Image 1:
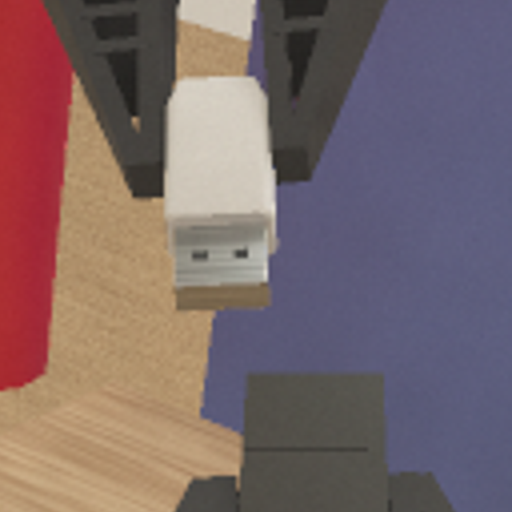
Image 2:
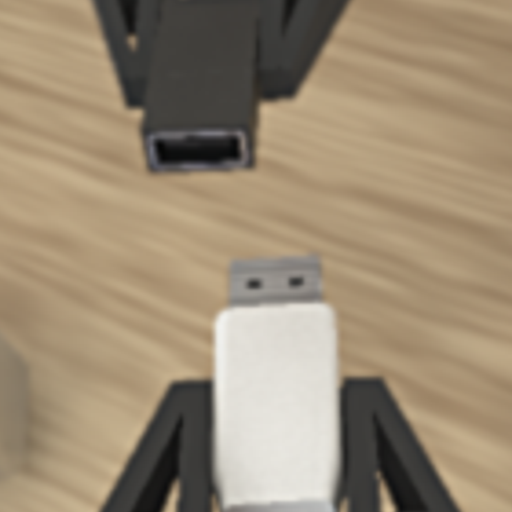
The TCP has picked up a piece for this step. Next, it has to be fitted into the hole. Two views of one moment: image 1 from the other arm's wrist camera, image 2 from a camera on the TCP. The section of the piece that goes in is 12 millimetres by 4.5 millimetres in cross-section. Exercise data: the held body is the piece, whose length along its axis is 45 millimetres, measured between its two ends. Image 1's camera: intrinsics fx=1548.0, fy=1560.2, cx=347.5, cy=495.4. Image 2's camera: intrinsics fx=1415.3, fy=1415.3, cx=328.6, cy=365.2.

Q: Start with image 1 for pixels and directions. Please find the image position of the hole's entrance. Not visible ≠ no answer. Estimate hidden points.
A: (315, 400)

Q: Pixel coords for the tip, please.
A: (222, 297)

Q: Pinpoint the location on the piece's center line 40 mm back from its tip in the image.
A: (218, 115)

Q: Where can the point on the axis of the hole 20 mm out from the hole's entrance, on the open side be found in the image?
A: (316, 297)

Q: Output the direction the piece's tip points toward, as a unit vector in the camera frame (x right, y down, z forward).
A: [0.07, 0.74, -0.67]

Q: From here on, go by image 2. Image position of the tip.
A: (276, 269)

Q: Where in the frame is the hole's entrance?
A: (197, 150)

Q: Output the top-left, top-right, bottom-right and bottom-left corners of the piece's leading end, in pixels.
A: (229, 259), (320, 253), (322, 279), (232, 285)

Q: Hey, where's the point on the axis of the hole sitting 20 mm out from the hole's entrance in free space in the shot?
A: (185, 243)

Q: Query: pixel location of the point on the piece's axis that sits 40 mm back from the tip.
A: (279, 491)

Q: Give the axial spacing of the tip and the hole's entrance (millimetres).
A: 23.2 mm

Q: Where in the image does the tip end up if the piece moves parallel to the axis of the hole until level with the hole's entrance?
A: (283, 159)

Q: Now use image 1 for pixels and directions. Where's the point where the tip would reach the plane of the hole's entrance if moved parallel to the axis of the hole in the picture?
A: (212, 416)

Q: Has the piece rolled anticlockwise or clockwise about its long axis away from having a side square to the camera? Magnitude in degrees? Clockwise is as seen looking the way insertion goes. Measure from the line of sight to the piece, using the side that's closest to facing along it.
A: clockwise, 3 degrees

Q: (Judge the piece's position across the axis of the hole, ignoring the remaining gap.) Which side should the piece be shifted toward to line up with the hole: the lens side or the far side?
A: the lens side

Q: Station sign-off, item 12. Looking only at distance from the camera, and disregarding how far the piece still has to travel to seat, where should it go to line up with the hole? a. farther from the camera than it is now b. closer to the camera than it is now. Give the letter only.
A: b

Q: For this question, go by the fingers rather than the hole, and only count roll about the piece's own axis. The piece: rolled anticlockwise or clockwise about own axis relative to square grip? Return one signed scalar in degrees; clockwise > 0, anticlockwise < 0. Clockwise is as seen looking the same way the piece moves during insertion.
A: -4

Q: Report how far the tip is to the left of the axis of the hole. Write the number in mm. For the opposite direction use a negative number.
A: 11.9

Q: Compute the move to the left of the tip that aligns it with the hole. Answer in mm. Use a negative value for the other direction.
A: -11.9

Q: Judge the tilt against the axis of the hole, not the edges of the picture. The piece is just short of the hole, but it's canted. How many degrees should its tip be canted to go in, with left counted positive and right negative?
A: +4°

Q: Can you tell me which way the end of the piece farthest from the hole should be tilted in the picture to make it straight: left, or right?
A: Right

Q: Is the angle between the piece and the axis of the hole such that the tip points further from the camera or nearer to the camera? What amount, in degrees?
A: further, 4 degrees
